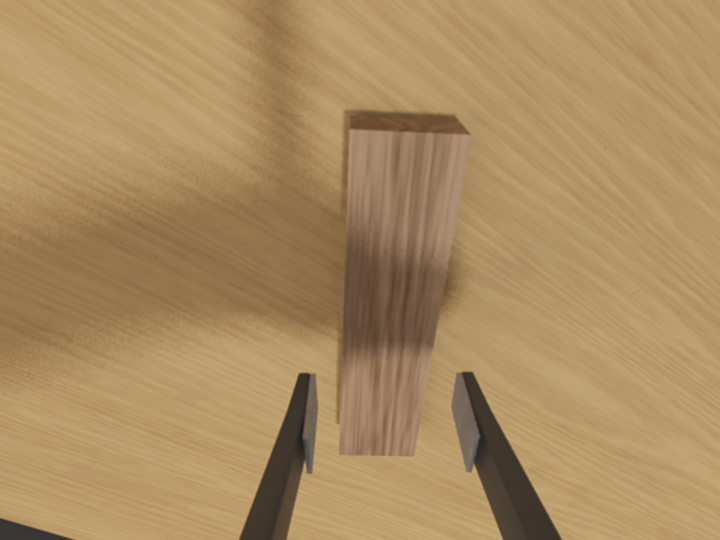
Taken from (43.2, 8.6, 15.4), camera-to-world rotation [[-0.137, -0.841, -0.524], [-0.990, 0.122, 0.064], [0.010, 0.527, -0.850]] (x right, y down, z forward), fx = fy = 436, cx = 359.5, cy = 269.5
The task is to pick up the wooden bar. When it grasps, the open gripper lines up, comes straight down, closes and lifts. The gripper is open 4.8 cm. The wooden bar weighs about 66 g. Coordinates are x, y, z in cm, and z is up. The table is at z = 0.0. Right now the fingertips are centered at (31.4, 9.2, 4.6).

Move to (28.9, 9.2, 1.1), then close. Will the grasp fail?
No.

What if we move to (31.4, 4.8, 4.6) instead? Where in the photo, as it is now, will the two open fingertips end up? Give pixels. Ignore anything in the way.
(443, 377) and (582, 376)

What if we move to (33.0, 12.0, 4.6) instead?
(226, 366) and (369, 365)

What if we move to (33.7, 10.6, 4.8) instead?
(260, 351) and (409, 350)

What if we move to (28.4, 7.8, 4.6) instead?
(367, 441) and (490, 440)
